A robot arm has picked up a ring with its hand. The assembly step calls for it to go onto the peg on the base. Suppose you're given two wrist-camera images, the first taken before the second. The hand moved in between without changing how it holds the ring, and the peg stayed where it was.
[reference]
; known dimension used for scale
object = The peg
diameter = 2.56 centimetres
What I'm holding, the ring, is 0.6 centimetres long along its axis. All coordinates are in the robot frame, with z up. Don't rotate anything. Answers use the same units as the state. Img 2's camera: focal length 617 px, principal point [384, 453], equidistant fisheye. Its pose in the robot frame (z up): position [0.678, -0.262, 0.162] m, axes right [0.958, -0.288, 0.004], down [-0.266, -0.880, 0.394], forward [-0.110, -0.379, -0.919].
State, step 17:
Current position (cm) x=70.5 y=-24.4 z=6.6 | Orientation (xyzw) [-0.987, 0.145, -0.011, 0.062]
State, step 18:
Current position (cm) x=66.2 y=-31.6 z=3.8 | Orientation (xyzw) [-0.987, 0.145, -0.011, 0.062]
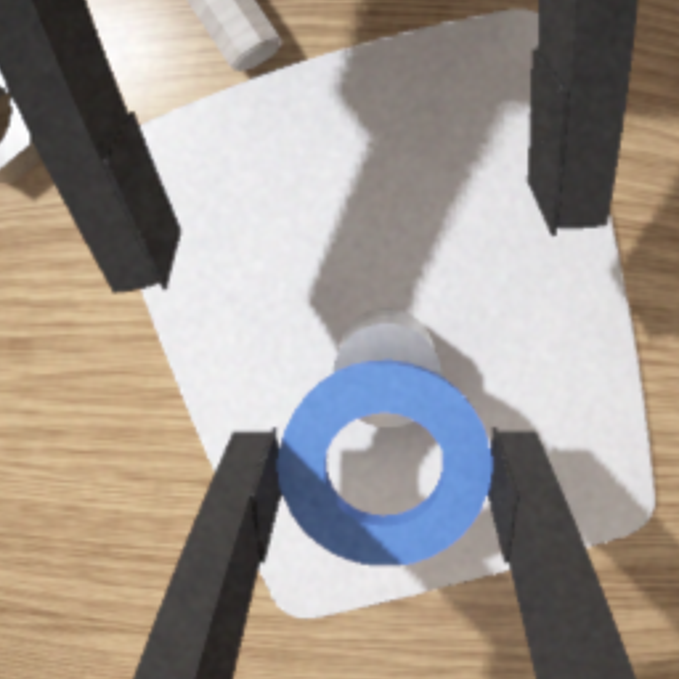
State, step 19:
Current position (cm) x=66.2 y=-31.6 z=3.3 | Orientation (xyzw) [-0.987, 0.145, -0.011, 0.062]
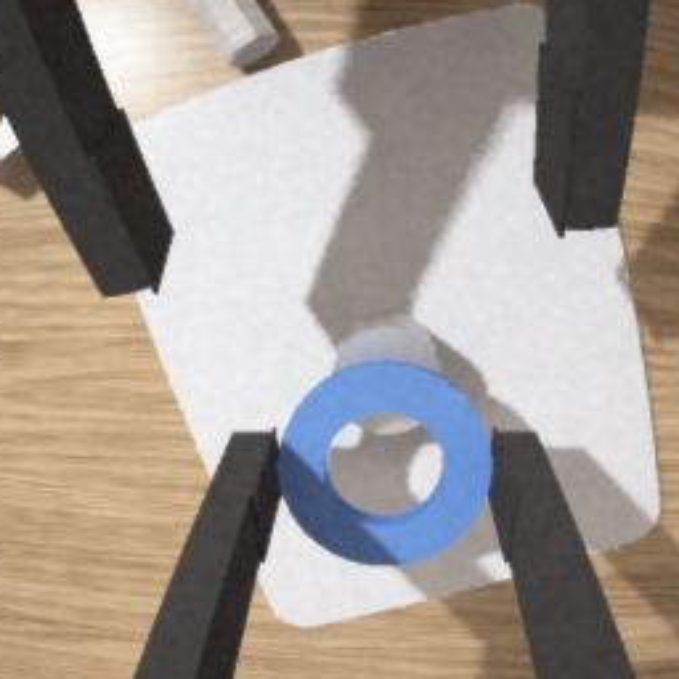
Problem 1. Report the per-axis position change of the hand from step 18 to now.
x=0.0 y=0.0 z=-0.5

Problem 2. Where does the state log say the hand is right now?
x=66.2 y=-31.6 z=3.3
